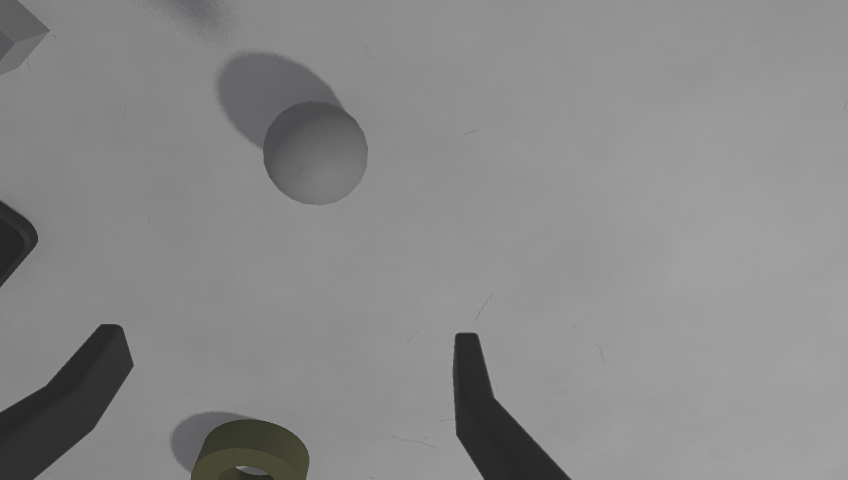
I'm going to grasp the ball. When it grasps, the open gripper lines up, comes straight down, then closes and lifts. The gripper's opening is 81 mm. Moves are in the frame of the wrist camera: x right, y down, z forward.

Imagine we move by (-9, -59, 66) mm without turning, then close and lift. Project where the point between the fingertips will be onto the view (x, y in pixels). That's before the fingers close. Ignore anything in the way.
(307, 155)

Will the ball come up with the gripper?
Yes.

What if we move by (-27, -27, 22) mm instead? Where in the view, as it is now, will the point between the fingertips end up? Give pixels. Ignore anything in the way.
(214, 242)

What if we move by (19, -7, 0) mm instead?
(368, 323)

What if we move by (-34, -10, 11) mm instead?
(174, 307)

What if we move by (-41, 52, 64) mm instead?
(218, 463)

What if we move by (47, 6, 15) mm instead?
(475, 363)

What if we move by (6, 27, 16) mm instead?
(326, 438)

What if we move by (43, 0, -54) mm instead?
(485, 416)

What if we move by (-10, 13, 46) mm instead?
(292, 363)
